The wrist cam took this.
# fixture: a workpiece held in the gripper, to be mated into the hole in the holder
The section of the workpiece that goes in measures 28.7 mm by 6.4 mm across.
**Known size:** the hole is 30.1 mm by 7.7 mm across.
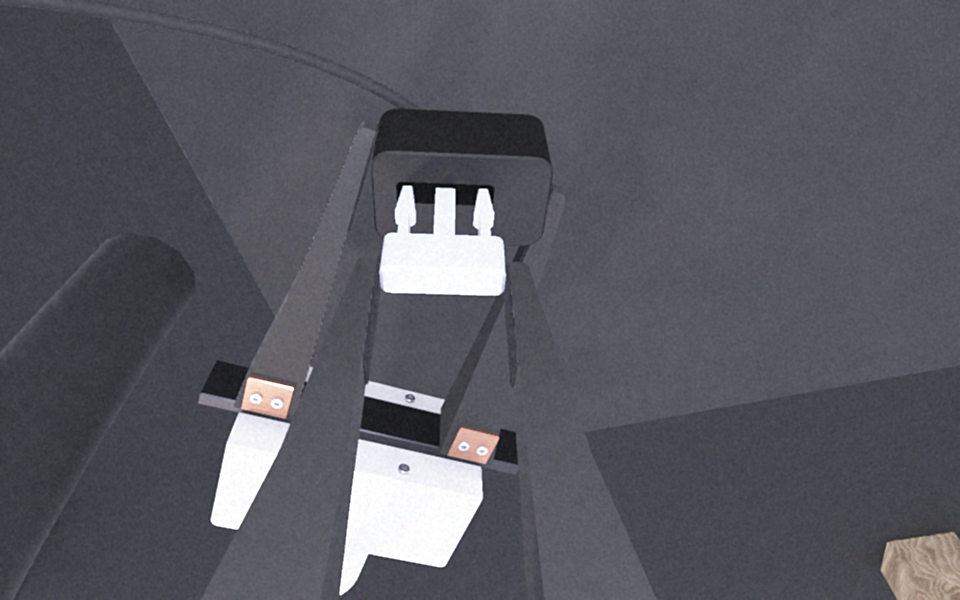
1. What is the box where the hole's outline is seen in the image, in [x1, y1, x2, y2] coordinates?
[395, 181, 494, 206]
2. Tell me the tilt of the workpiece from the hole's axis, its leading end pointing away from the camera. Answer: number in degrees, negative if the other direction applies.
0.0
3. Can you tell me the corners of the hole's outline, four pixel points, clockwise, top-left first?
(395, 181), (494, 185), (493, 206), (396, 202)
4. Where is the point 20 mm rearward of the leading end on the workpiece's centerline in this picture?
(444, 236)
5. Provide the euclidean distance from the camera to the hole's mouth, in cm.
19.7 cm
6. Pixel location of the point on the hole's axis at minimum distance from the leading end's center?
(445, 196)
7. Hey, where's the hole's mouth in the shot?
(445, 194)
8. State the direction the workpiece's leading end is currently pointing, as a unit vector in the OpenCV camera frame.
[-0.02, -0.69, 0.73]
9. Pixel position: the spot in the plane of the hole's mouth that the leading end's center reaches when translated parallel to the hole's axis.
(445, 194)
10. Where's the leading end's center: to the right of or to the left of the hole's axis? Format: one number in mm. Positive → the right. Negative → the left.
0
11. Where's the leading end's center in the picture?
(445, 196)
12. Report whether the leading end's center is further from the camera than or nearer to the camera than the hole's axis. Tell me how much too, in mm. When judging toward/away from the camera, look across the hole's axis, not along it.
0 mm
